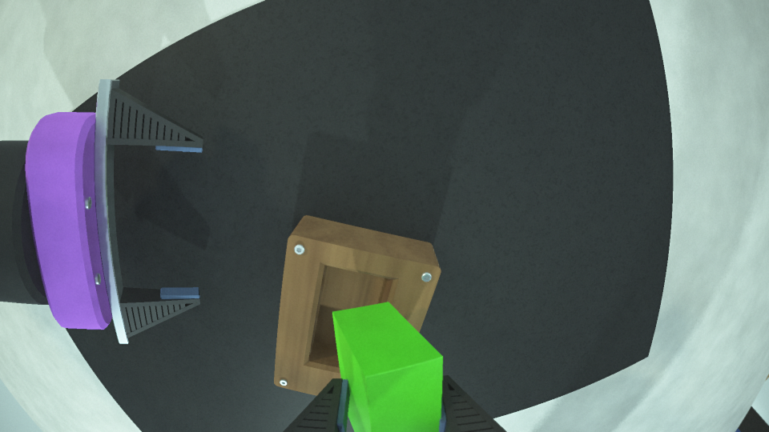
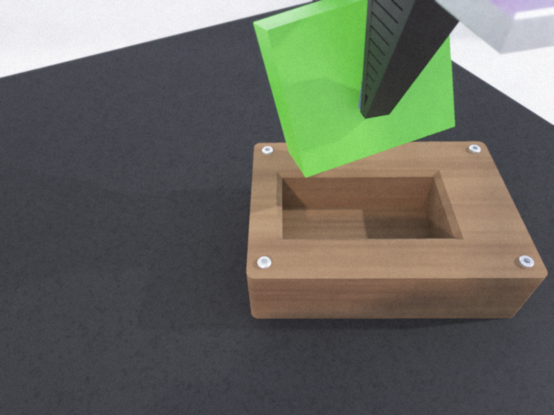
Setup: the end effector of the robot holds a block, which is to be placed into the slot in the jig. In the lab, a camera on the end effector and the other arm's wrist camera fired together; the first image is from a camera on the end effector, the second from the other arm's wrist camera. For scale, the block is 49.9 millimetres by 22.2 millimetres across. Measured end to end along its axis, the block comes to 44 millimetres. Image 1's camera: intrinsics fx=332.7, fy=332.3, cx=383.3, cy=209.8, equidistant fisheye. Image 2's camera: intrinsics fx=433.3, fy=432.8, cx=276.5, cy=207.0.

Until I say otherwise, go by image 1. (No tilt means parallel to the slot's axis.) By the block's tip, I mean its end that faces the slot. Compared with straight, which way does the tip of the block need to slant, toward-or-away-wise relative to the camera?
Toward the camera

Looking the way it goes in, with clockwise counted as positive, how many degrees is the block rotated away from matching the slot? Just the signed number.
-15.1

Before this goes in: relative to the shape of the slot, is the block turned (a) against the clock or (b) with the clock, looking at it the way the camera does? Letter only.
a

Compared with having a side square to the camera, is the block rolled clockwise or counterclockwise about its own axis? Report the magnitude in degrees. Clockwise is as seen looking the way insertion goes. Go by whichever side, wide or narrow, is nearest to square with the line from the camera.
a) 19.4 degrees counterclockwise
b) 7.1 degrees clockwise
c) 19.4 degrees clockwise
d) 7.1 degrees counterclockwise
c

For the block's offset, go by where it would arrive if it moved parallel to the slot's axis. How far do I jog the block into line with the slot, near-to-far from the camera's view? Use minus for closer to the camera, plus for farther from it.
-1.1 mm

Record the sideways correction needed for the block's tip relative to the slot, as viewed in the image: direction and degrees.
Right, 17.5°

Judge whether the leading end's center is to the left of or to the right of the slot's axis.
right

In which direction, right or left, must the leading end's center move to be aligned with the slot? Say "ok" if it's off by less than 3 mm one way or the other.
left
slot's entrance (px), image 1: x=346, y=327
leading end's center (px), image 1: x=365, y=360
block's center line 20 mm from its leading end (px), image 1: x=381, y=388
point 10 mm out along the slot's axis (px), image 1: x=344, y=341
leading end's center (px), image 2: x=367, y=140
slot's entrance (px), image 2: x=363, y=202
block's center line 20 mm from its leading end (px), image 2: x=357, y=82
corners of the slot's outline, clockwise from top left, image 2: x=282, y=173, x=434, y=173, x=456, y=234, x=282, y=235
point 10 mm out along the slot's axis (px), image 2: x=367, y=182
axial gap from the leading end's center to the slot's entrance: 19.7 mm
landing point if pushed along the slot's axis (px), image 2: x=359, y=182
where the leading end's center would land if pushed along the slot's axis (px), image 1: x=367, y=331

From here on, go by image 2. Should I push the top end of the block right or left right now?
Right

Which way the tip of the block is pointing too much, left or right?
It points too much to the right.

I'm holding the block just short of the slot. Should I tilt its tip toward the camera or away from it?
Away from the camera.

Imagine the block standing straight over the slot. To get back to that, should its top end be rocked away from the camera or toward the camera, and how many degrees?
Toward the camera, 12.4 degrees.

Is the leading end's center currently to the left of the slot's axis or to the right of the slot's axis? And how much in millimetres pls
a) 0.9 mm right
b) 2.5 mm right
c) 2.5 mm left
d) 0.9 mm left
c

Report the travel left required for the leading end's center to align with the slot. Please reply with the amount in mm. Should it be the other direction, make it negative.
-2.5
